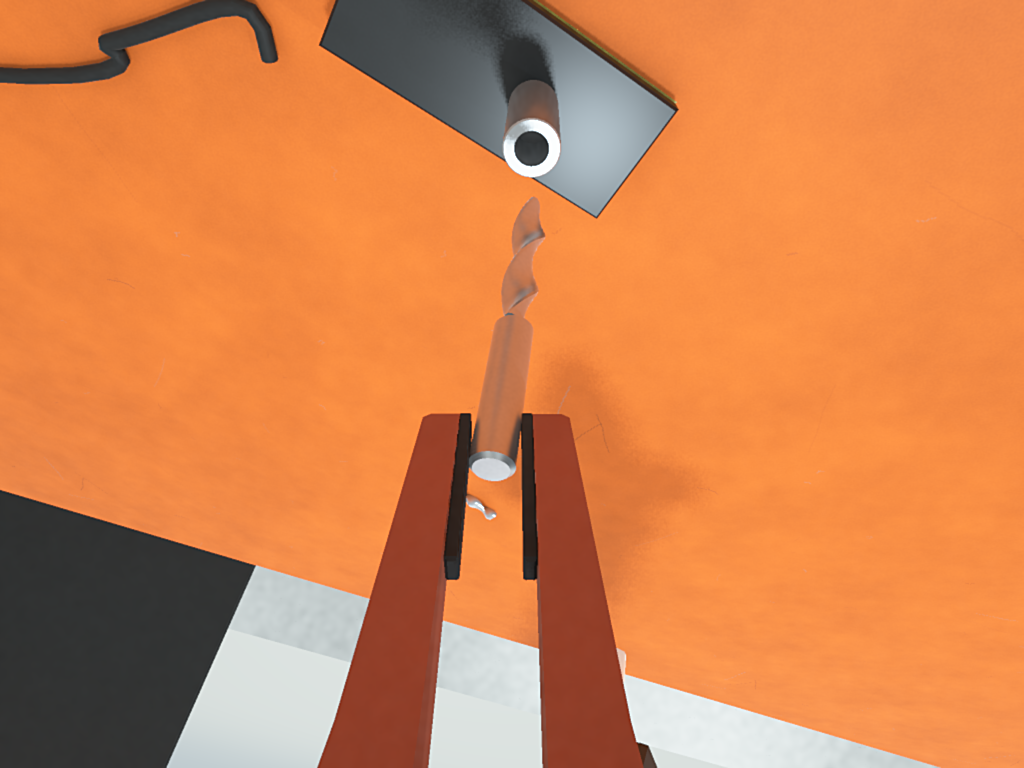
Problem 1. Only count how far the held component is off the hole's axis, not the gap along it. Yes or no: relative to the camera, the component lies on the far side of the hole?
Yes
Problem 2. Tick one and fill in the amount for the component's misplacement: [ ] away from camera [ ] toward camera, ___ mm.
Away from camera, 6 mm
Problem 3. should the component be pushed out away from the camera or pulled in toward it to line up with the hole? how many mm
pulled in toward the camera, 6 mm
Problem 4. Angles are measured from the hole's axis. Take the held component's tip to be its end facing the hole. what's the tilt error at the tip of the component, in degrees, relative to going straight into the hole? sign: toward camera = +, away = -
+8.7°
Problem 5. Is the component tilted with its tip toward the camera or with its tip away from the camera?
It's tilted 8.7° with its tip toward the camera.
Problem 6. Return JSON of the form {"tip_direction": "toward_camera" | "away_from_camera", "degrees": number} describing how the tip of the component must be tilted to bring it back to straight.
{"tip_direction": "away_from_camera", "degrees": 8.7}
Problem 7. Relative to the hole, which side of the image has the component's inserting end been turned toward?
Right
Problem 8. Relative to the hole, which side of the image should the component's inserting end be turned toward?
Left
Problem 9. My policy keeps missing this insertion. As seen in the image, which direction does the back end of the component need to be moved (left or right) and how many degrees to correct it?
Right, 4.0 degrees
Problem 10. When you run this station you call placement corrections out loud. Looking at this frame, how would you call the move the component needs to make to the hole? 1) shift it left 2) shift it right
1
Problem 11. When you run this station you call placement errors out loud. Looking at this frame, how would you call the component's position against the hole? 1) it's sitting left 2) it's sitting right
2
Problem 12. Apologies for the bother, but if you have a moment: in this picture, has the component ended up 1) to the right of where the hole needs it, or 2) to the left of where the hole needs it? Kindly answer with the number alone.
1
